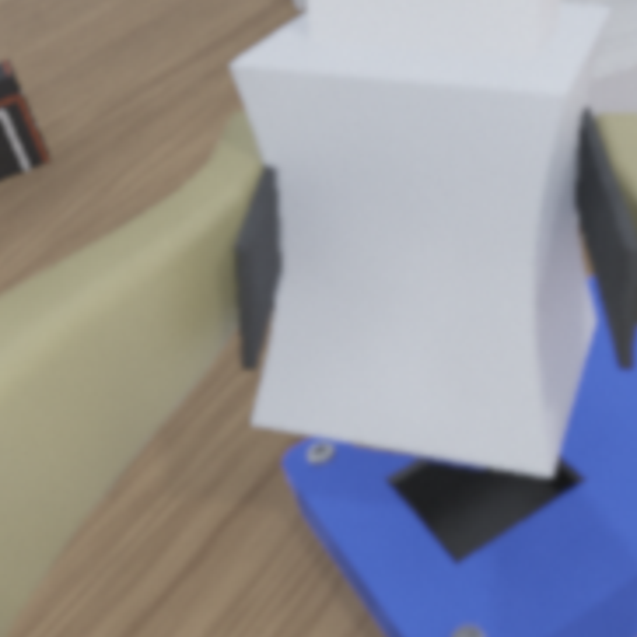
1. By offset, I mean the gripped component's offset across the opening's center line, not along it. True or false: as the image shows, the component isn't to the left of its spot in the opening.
False
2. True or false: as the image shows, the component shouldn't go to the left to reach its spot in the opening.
True
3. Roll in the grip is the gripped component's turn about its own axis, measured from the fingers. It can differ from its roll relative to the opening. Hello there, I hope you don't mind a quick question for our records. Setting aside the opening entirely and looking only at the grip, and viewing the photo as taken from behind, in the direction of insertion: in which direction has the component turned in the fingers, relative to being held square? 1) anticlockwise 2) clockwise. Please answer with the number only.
2
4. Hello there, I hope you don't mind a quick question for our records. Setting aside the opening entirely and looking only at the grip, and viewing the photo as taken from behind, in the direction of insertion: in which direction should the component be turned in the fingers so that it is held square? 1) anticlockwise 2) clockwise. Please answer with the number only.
1
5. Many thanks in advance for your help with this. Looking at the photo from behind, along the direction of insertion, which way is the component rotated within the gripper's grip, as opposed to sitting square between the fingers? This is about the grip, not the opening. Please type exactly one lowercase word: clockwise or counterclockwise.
clockwise
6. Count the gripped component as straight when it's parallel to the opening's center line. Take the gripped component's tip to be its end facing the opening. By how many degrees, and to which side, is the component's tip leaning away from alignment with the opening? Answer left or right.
15 degrees, left
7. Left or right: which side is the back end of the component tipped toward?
Right
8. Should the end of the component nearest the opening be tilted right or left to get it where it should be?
right
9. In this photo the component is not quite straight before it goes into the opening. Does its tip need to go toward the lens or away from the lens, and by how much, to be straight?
Away from the lens, 2°
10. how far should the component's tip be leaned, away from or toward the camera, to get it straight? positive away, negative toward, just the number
+2°
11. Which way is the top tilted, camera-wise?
Away from the camera.
